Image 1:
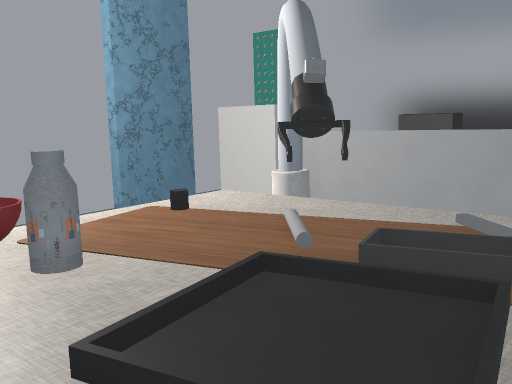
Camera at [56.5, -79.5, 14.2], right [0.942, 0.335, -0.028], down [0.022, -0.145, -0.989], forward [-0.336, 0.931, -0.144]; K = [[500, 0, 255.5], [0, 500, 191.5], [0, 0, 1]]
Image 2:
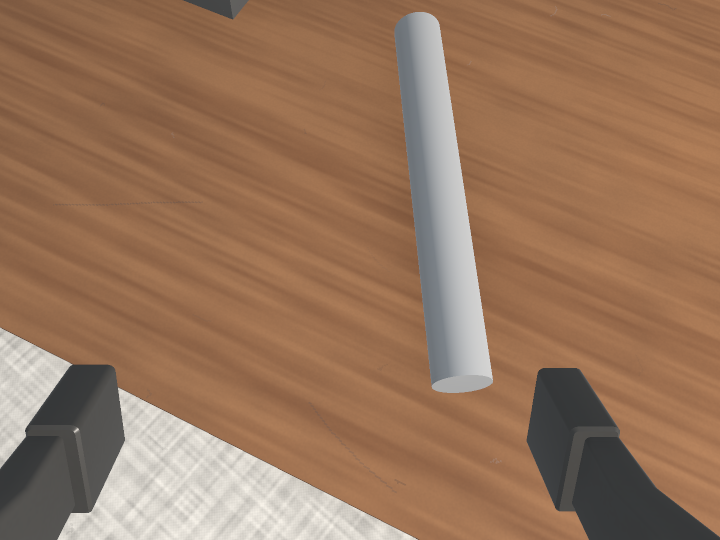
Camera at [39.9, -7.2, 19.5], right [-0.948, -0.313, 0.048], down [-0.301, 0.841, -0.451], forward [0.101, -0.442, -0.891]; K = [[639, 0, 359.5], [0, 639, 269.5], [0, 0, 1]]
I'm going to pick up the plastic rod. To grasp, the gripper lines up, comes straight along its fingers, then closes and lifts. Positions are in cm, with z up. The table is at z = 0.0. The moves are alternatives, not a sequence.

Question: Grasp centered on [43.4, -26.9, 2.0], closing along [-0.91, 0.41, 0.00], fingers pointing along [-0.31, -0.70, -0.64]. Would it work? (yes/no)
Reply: no

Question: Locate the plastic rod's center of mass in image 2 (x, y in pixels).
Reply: [436, 181]

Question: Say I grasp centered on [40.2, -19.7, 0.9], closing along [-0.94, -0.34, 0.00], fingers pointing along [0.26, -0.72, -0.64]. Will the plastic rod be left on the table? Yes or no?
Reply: No

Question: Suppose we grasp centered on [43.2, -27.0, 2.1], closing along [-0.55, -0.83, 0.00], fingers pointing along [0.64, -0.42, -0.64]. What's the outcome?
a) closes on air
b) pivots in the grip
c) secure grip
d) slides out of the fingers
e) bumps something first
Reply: d

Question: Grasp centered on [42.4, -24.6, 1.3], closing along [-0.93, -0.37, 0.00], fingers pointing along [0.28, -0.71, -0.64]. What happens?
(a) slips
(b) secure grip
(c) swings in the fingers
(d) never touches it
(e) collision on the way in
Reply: b

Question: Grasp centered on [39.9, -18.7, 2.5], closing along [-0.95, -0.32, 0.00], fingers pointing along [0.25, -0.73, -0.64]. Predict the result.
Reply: The fingers miss it, and close on air.

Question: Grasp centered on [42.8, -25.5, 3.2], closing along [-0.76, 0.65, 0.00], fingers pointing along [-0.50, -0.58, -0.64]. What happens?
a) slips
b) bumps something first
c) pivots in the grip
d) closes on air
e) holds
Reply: d

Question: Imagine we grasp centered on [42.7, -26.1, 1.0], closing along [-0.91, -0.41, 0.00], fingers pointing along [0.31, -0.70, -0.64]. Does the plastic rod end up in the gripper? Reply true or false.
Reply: true

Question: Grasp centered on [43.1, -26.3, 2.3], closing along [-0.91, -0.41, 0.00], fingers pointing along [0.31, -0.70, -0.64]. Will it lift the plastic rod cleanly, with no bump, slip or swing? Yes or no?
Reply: No

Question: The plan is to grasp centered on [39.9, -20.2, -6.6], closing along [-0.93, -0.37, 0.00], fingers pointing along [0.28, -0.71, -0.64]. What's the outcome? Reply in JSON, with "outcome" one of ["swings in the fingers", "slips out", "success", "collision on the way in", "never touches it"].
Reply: {"outcome": "collision on the way in"}
